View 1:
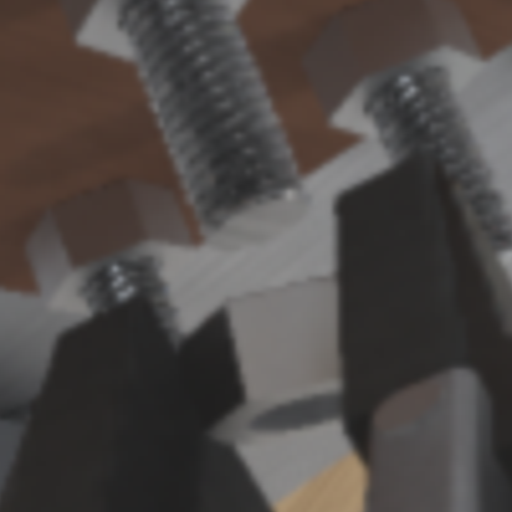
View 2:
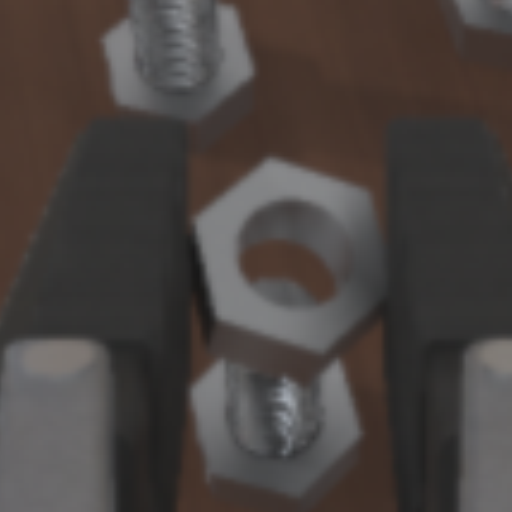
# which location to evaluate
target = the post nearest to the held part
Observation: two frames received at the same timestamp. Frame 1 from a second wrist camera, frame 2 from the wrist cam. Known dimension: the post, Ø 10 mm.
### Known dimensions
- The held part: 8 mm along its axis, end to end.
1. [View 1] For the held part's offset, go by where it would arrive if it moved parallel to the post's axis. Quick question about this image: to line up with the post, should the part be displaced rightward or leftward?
It should be displaced rightward.
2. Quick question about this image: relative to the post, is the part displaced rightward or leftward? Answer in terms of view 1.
It's displaced leftward.
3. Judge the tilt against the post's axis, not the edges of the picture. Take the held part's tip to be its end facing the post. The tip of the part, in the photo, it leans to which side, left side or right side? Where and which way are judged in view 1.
right
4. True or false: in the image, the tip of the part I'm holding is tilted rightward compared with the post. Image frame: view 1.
True
